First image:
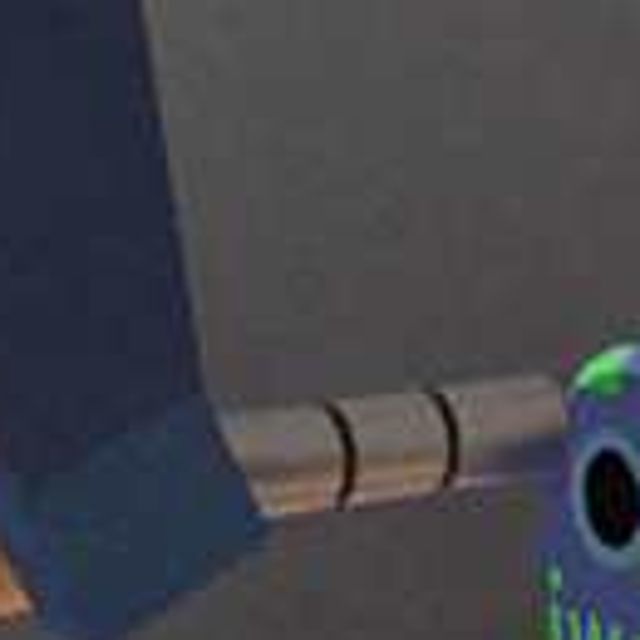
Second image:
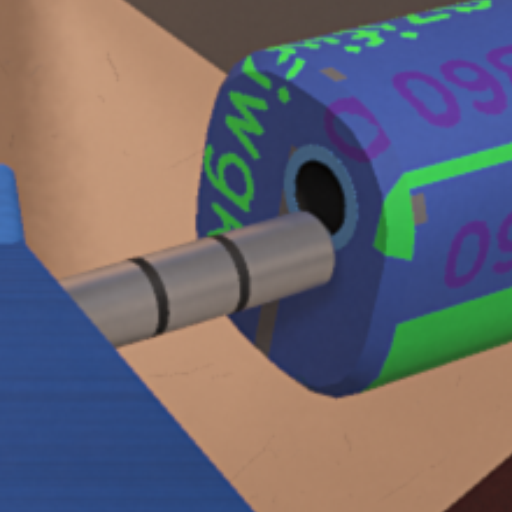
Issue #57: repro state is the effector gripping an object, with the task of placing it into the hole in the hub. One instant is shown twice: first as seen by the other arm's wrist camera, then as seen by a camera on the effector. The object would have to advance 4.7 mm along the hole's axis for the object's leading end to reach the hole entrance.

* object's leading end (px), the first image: (553, 423)
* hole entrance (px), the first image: (612, 499)
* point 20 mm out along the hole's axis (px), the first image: (349, 540)
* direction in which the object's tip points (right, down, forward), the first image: [0.88, -0.18, 0.44]
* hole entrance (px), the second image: (319, 198)
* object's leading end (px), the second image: (317, 246)
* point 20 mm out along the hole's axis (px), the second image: (119, 254)
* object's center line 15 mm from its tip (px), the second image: (161, 292)
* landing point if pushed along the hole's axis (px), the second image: (363, 232)
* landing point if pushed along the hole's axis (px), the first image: (613, 414)

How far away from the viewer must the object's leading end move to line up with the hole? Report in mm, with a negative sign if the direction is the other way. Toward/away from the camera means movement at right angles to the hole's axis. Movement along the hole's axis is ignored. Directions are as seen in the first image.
1.5

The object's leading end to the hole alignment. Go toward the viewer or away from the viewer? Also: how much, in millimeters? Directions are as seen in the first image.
1.5 mm away

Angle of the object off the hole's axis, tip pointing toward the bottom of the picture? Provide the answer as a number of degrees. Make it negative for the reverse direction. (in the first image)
0
